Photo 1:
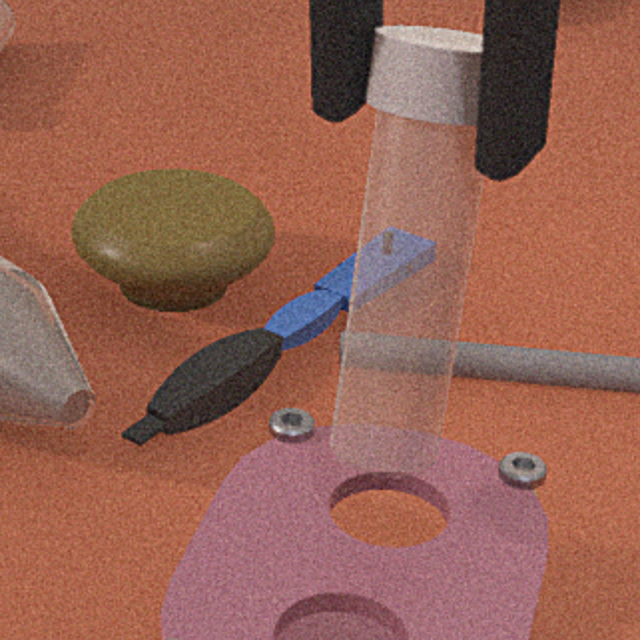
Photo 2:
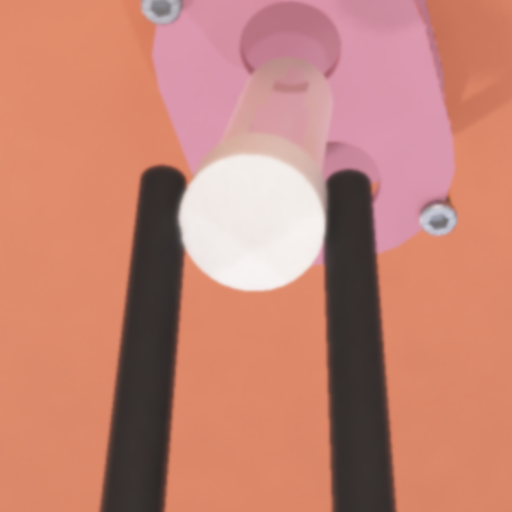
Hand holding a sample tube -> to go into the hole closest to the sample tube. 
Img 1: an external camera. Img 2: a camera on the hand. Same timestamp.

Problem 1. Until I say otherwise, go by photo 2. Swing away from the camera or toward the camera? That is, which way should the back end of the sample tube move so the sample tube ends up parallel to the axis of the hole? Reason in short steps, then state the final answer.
If it were straight, the sample tube would be seen about 29° from end-on
It's seen about 16° from end-on
Its back end leans 29 - 16 = 13° toward the camera, so its leading end points away from the camera
Final answer: away

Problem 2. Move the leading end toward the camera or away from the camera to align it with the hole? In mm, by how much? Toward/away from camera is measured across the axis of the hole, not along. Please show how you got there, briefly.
Photo 2: leading end at (288, 99), hole at (290, 48)
Photo 1: leading end at (382, 456), hole at (389, 508)
Let g be the gap along the axis, d the offset away from photo 2's camera, and s the offset to the right in photo 2
s ≈ 0.3 mm
In photo 2 it looks 7.6 mm out along the axis: 0.44 g + 0.9 d = 7.6
In photo 1 it looks 6.2 mm out along the axis: 0.79 g - 0.53 d - 0.3 s = 6.2
Solving: g = 10.3 mm, d = 3.4 mm
Final answer: 3.4 mm toward

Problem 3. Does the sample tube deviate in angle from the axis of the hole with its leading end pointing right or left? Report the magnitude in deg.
3° right
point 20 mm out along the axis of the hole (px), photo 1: (401, 378)
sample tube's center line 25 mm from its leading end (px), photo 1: (412, 264)
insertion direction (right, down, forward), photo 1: [-0.03, 0.84, 0.55]
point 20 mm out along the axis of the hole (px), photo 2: (285, 110)
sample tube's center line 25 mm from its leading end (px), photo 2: (273, 150)
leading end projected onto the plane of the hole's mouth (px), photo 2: (290, 67)
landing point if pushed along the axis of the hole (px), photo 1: (376, 521)
